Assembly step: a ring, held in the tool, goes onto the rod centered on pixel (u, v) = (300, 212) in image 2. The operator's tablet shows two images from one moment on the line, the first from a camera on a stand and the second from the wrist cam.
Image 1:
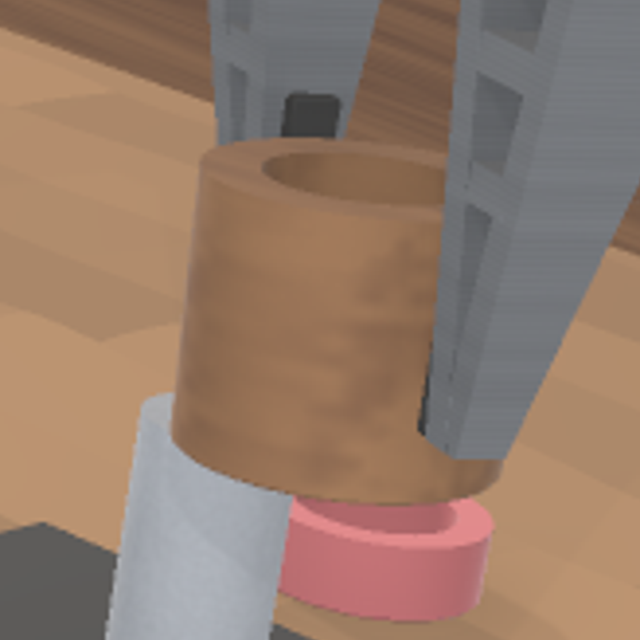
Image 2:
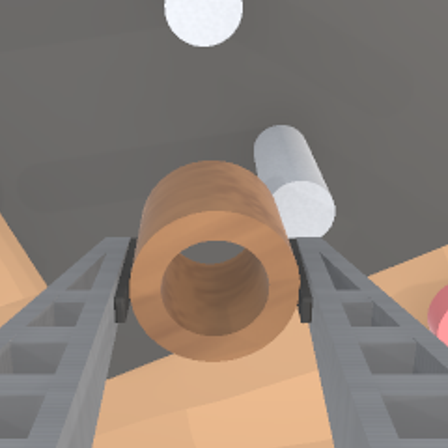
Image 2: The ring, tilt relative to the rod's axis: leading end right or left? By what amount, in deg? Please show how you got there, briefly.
Leading end at [210, 224]
20 mm back along its center line: [214, 286]
If it were straight, that would be at [210, 290]
The difference has a component of 5.5 px right
At about 6.96 px/mm, that's 5.5 / 6.96 = 0.8 mm
Its back end leans asin(0.8 / 20) = 2° that way, so its leading end points left
So: Left, 2°
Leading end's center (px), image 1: [334, 452]
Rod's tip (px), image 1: [222, 419]
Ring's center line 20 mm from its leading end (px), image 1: [366, 188]
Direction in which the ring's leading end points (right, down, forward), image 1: [-0.07, 0.96, 0.26]
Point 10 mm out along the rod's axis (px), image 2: [308, 240]
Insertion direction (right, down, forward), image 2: [0.00, -0.31, 0.95]
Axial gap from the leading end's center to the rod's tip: 3.3 mm
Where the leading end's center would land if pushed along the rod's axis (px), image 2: [210, 216]
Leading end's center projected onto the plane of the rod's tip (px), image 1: [326, 495]
